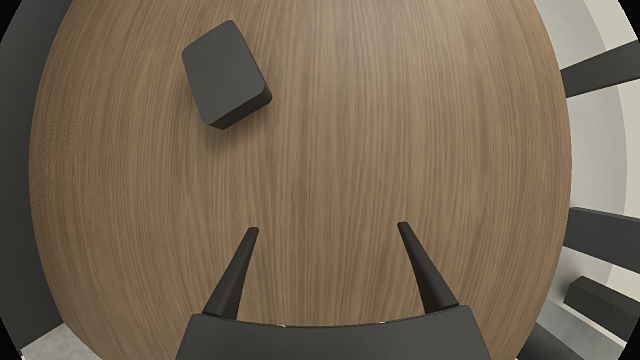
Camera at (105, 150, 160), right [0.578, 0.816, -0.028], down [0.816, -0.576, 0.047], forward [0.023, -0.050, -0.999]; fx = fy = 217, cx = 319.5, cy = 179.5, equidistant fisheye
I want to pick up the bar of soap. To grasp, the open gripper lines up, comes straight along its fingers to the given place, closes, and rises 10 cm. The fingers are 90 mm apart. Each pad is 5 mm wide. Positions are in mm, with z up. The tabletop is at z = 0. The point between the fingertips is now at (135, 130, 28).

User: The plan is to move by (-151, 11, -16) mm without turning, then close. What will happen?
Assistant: It's held firmly, and lifts cleanly.

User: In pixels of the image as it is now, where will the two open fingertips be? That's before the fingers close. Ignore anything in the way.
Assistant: (185, 68) and (283, 48)

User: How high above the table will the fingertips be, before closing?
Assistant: 12 mm
